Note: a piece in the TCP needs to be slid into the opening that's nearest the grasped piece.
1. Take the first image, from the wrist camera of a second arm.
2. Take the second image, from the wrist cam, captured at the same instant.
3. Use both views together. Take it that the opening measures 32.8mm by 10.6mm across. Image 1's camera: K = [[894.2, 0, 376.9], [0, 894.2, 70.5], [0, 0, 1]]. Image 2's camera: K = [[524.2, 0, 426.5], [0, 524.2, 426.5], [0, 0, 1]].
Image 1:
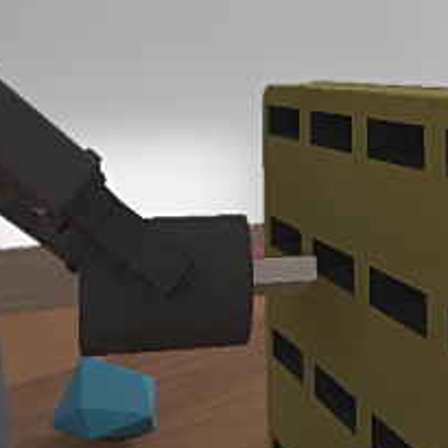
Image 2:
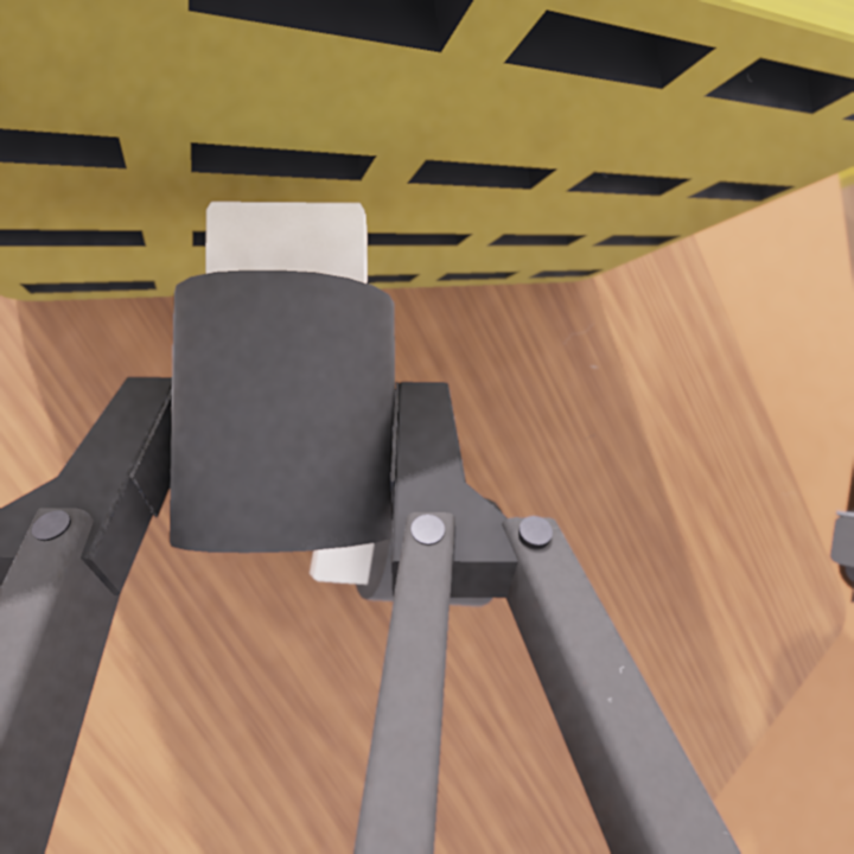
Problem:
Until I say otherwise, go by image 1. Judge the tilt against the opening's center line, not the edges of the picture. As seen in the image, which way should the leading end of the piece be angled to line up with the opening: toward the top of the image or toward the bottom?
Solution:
top

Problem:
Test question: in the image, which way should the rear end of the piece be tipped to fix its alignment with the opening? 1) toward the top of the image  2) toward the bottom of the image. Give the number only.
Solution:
2

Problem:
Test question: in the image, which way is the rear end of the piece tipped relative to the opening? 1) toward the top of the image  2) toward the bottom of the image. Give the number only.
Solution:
1

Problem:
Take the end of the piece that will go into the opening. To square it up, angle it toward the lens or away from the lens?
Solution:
Away from the lens

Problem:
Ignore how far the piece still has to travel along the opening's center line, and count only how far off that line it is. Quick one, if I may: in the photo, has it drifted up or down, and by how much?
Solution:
Down, 2.3 mm
